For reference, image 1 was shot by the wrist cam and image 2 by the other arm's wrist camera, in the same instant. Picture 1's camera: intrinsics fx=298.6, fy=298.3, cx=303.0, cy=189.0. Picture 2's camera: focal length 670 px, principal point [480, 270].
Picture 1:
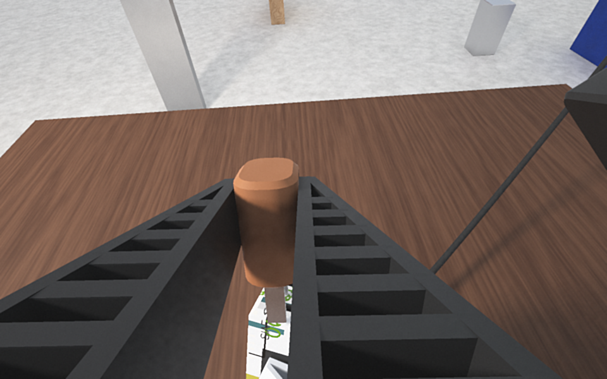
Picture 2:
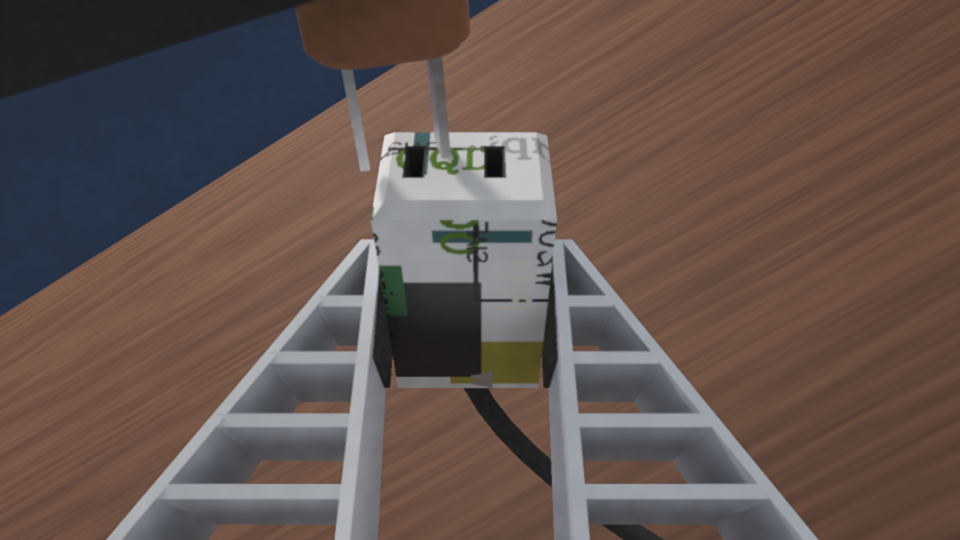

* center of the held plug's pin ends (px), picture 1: [278, 307]
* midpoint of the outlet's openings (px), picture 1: [286, 294]
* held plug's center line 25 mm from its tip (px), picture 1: [273, 249]
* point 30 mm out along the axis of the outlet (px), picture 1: [293, 225]
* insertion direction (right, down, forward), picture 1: [-0.10, 0.92, 0.38]
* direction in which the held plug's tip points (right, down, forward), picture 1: [0.03, 0.91, 0.40]
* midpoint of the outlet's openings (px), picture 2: [454, 161]
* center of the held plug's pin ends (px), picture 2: [403, 156]
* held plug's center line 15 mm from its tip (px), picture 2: [391, 65]
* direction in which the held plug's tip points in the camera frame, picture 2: [0.05, 0.77, 0.64]
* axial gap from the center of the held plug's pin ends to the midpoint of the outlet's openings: 0.6 mm
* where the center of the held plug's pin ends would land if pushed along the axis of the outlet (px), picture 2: [404, 159]
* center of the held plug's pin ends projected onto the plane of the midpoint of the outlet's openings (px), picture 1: [278, 309]

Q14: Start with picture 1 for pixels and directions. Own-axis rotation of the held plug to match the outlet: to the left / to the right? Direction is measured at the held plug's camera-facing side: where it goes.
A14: left

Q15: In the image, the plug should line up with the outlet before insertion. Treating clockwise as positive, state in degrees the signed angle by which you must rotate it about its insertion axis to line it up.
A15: +13.5°

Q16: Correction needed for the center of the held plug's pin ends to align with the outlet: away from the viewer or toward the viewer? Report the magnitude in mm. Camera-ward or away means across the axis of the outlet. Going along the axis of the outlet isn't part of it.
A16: 7.8 mm away

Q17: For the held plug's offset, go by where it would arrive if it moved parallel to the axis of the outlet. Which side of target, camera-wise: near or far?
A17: Near.

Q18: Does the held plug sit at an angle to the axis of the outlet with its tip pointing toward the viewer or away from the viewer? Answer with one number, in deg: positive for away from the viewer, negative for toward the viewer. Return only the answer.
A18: 1.2

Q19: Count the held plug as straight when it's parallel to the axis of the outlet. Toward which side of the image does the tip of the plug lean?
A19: Right

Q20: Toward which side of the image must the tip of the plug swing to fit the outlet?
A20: Left

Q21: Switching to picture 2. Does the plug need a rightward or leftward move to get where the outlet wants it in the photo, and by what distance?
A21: Rightward, 8.1 mm

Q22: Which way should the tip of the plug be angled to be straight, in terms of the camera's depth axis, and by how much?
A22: Away from the camera, 7.3°
